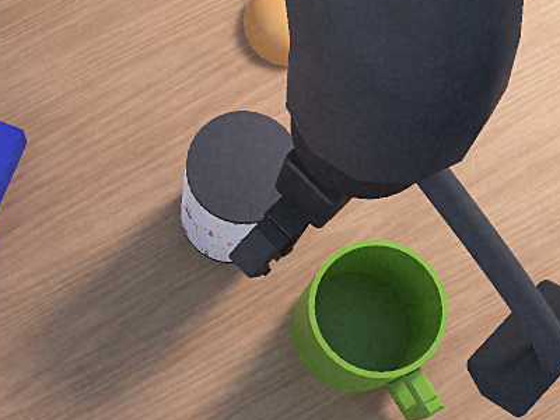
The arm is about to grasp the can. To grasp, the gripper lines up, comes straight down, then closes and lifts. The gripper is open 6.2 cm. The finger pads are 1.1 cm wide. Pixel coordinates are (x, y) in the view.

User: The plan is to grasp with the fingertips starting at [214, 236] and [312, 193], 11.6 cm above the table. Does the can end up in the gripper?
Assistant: No.
